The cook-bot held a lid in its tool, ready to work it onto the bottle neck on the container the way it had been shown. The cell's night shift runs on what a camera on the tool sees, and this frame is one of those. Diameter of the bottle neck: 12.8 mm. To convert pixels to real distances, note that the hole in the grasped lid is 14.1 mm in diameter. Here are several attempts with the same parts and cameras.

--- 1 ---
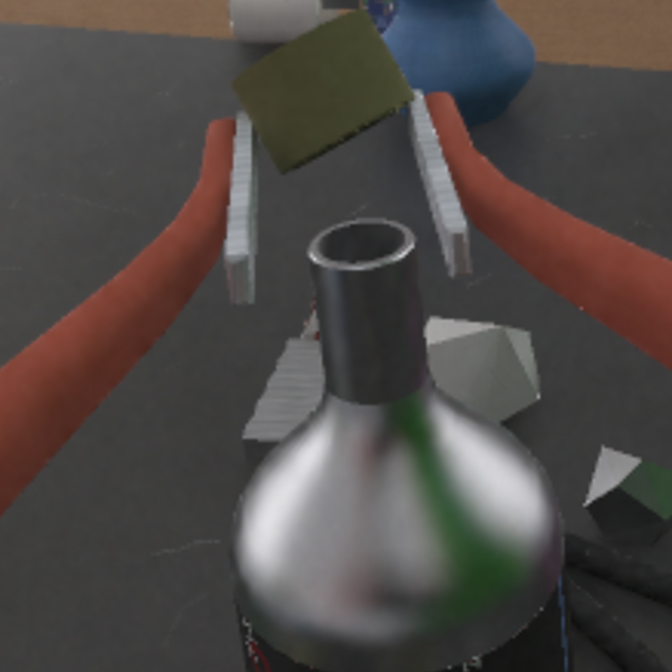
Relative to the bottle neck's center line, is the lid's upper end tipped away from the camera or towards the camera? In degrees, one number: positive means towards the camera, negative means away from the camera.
-23
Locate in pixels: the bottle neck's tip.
(361, 242)
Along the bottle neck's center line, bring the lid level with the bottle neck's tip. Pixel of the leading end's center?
(361, 241)
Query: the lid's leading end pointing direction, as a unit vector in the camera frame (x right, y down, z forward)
[0.50, 0.86, -0.10]

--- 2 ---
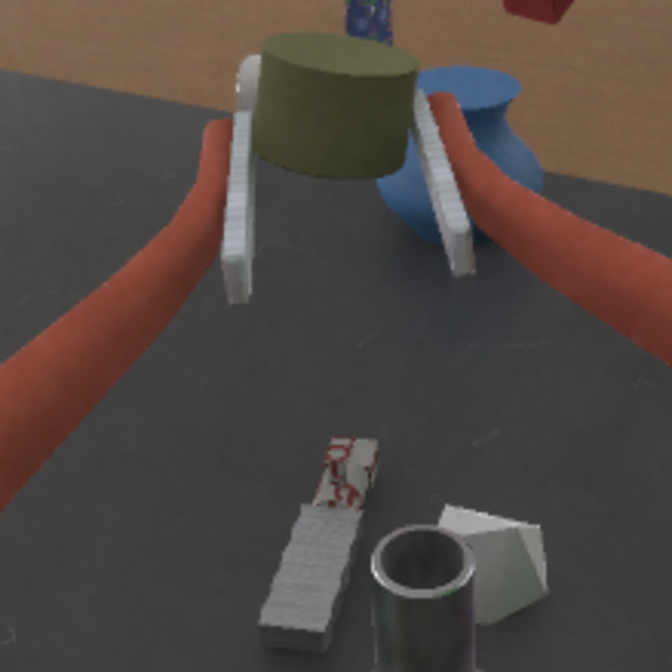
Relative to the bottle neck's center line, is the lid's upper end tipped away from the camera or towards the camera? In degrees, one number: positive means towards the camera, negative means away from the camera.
-5
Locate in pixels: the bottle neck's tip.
(422, 558)
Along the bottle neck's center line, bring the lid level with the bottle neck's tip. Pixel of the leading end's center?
(345, 525)
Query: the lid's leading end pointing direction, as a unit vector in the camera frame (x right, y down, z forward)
[-0.13, 0.97, 0.21]

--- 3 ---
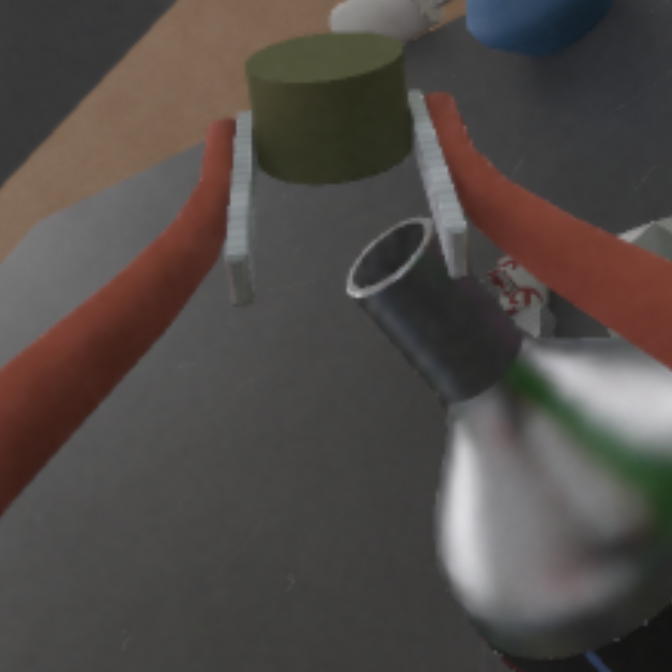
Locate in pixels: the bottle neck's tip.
(388, 254)
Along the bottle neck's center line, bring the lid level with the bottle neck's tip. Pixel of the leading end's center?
(400, 231)
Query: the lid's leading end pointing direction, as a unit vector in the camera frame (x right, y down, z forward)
[0.10, 0.96, 0.28]

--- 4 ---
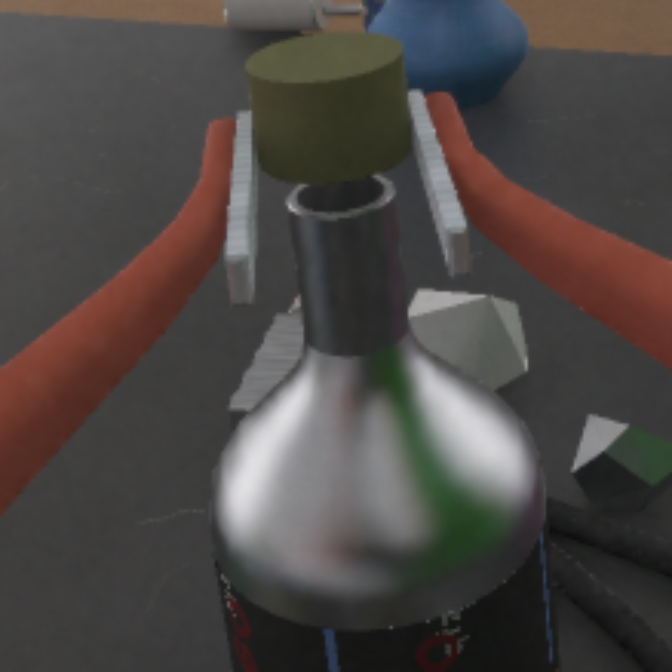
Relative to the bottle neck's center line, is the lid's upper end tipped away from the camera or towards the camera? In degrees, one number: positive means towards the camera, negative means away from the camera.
0
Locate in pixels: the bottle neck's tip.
(340, 193)
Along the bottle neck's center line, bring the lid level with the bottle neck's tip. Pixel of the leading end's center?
(340, 193)
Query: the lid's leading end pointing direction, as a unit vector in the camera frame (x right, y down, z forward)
[0.10, 0.96, 0.28]

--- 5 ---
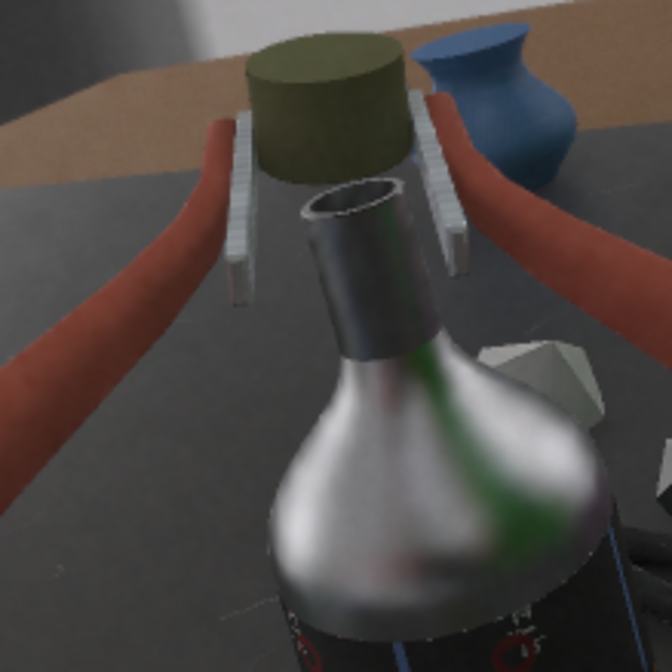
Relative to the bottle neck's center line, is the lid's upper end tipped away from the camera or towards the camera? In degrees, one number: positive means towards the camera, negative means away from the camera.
+9
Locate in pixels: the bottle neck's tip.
(352, 196)
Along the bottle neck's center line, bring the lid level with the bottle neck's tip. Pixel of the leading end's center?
(348, 201)
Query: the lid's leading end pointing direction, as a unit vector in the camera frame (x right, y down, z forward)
[0.10, 0.96, 0.28]
